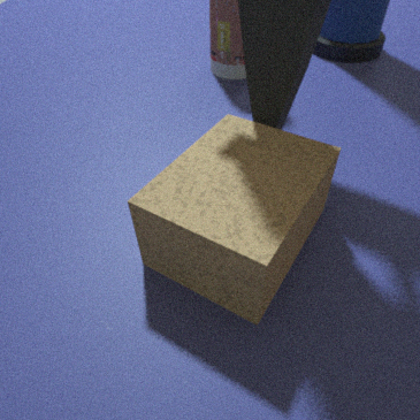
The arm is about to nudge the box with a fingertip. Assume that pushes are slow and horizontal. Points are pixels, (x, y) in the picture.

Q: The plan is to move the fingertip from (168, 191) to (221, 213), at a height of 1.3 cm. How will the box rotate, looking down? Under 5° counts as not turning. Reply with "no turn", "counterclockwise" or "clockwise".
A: no turn
